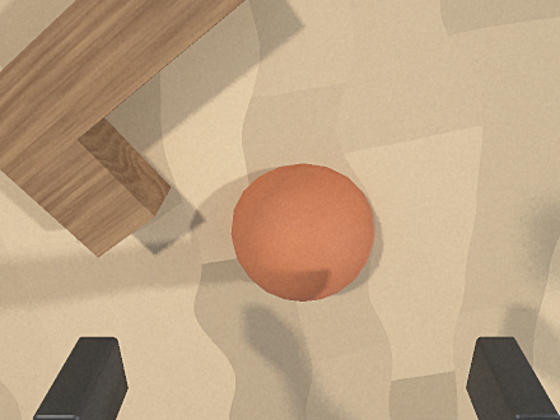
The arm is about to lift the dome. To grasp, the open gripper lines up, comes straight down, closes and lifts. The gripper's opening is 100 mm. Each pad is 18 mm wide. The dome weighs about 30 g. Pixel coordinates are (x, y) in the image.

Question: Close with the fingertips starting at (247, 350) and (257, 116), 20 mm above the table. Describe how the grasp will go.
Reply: It slips out of the fingers as they lift.
